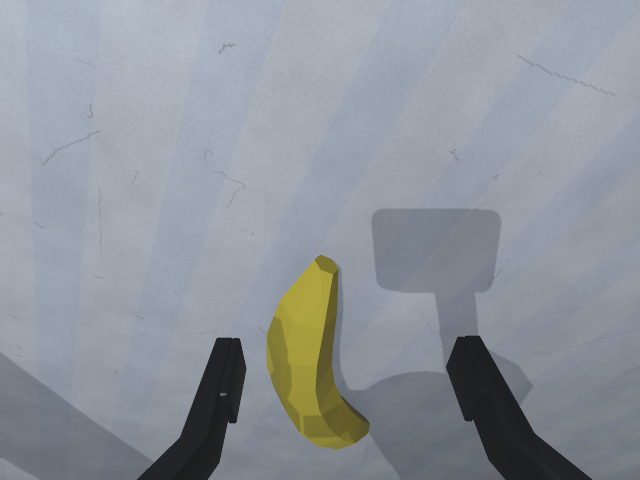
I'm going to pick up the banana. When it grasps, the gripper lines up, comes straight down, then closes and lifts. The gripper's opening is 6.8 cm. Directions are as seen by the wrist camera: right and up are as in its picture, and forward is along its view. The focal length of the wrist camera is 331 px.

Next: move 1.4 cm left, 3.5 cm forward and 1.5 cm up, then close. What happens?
It's held firmly, and lifts cleanly.
